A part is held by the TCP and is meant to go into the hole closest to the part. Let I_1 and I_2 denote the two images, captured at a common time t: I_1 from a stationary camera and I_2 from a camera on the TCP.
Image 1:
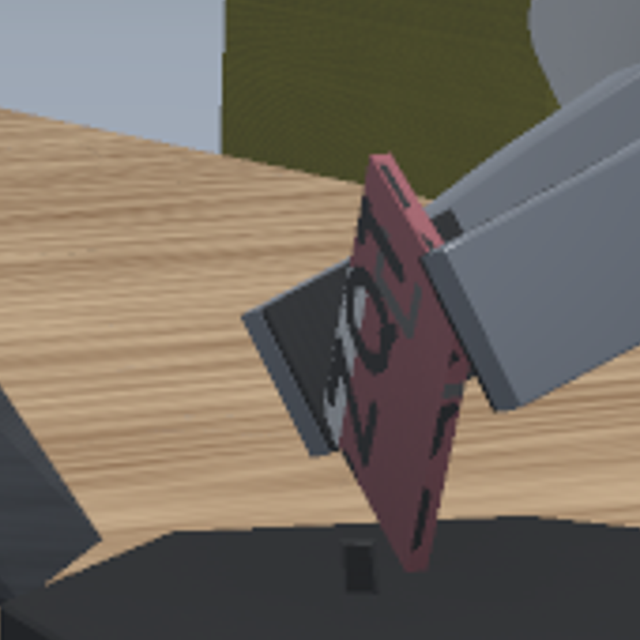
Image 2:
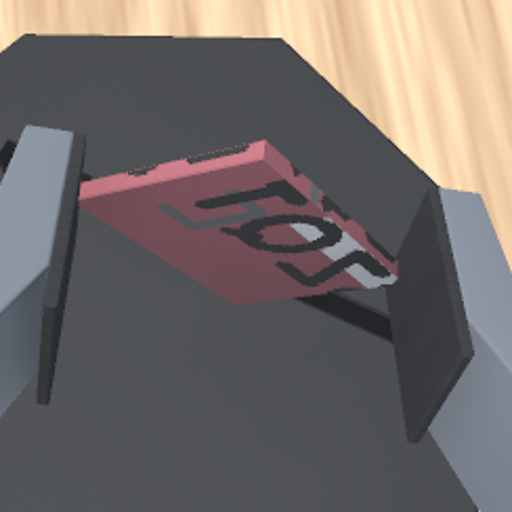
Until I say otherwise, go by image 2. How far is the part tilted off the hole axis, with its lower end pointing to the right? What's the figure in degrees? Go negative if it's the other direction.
28
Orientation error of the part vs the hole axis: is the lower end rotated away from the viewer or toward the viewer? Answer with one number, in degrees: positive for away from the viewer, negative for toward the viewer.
-8
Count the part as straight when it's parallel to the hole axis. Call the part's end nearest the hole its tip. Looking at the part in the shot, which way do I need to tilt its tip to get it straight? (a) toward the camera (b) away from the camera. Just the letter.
b
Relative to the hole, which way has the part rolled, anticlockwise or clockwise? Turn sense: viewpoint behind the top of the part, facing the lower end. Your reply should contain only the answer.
anticlockwise
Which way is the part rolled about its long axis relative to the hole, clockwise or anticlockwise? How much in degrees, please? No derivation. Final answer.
anticlockwise, 22 degrees
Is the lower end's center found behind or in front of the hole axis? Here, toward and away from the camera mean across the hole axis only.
in front
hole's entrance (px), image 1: (359, 566)
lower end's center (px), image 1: (372, 493)
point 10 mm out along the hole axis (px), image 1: (363, 465)
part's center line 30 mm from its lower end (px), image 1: (421, 245)
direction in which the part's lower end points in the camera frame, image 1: [-0.06, 0.75, 0.66]
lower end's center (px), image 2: (316, 287)
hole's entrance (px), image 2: (321, 297)
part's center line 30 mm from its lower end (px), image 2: (173, 180)
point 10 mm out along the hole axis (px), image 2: (320, 274)
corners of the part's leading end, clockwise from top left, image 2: (238, 290), (405, 268), (405, 284), (236, 305)
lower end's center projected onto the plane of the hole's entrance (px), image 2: (317, 304)
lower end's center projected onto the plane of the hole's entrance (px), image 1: (369, 566)
